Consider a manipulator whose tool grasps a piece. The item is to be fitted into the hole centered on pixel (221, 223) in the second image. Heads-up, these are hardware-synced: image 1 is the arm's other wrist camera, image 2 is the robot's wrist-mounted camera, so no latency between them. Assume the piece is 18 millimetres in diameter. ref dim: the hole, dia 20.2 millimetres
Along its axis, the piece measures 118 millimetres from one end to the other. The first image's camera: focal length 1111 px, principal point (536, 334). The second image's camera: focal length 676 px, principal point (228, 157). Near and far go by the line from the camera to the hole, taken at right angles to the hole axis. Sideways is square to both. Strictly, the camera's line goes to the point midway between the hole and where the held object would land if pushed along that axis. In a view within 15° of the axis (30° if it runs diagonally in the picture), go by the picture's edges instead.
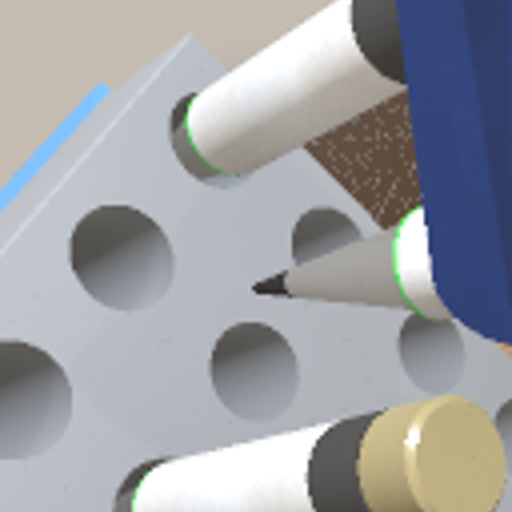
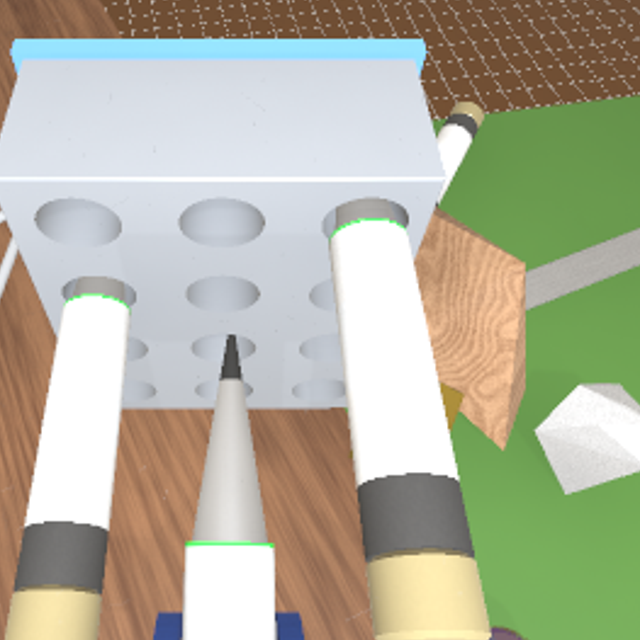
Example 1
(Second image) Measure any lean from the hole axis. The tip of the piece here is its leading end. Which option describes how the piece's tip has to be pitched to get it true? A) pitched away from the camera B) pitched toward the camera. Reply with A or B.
A

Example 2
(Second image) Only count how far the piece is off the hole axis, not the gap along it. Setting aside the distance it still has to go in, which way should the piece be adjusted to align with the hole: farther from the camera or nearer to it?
Nearer

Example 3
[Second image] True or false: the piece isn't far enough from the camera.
False

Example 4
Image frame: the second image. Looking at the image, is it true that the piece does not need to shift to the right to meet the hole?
Yes

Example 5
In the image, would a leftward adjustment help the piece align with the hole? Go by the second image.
Yes
